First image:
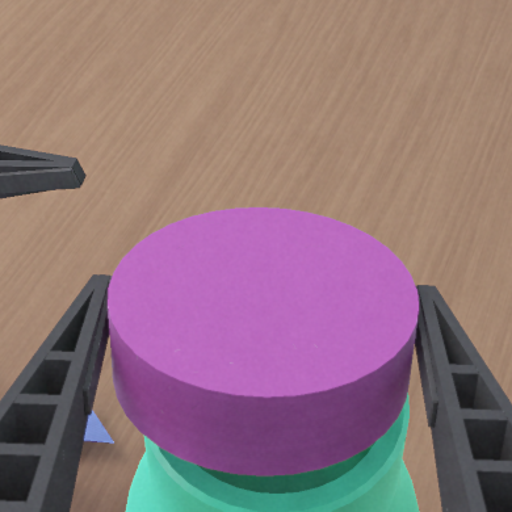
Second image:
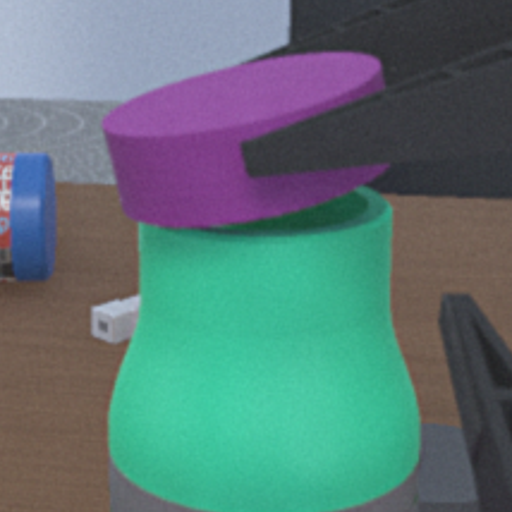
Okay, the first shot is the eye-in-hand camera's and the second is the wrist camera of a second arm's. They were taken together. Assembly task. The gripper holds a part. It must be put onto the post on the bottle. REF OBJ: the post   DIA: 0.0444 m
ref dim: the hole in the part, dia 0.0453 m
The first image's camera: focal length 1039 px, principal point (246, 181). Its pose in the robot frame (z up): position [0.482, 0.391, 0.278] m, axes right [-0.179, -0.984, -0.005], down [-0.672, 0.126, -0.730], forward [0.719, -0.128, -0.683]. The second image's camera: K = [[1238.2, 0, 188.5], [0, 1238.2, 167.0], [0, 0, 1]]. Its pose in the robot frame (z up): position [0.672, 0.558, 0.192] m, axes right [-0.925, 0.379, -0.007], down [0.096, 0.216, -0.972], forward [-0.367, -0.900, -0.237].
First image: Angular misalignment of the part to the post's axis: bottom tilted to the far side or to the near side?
near side
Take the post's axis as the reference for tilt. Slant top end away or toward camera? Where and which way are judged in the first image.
toward
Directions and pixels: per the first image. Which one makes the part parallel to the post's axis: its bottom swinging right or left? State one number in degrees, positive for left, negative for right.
-1
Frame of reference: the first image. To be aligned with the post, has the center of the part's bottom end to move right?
yes
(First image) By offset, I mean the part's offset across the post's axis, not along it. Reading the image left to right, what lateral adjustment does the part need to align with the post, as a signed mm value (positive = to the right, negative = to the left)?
+2.4 mm
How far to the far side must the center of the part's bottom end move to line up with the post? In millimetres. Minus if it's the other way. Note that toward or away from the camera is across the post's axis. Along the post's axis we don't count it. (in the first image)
-1.9
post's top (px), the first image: (275, 394)
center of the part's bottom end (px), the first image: (260, 365)
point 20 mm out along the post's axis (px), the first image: (277, 316)
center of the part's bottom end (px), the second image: (257, 177)
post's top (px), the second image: (264, 201)
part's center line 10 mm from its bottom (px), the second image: (245, 121)
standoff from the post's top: 5.2 mm
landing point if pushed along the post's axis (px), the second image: (257, 205)
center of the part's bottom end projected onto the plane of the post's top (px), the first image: (260, 384)
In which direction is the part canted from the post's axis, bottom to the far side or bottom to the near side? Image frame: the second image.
far side
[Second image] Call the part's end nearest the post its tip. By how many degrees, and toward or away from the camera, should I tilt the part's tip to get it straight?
2 degrees, toward the camera.
